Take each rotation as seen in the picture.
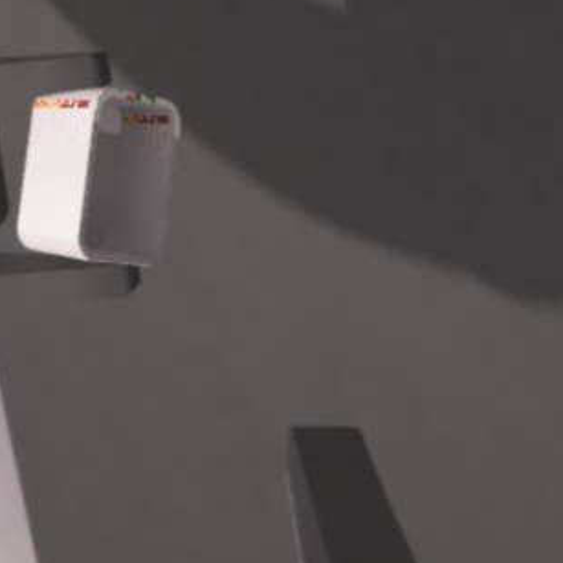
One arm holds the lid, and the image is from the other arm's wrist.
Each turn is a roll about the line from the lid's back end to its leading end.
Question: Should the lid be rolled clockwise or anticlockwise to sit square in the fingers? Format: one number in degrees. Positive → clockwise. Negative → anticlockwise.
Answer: -20

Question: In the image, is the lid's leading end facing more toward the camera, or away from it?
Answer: Toward
